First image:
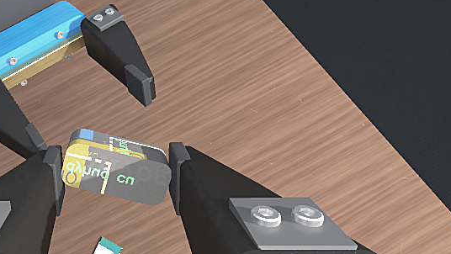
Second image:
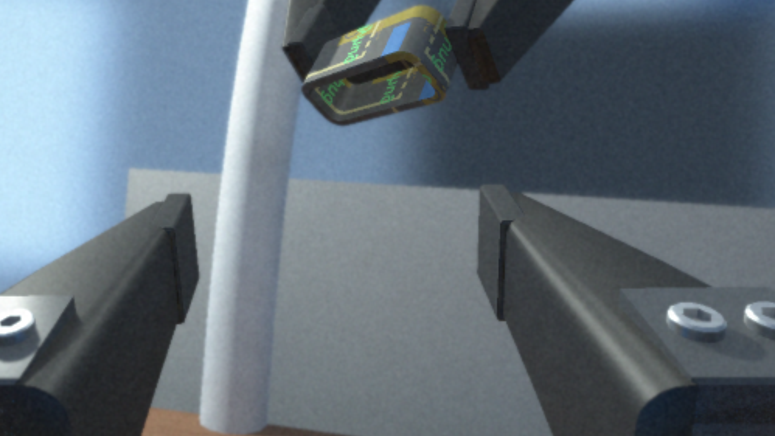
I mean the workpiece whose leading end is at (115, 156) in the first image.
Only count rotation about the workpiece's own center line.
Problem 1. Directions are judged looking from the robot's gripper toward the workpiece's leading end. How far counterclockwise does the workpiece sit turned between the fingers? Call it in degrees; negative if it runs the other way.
-16.0
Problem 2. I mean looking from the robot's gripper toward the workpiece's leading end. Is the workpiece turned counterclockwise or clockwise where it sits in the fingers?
clockwise
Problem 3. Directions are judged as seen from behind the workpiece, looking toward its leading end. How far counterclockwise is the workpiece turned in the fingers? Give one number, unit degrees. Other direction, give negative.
-16.0
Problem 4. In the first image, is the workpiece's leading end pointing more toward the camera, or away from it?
away
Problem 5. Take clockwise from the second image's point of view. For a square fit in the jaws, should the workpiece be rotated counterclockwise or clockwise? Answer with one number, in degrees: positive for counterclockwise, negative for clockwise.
-16.0
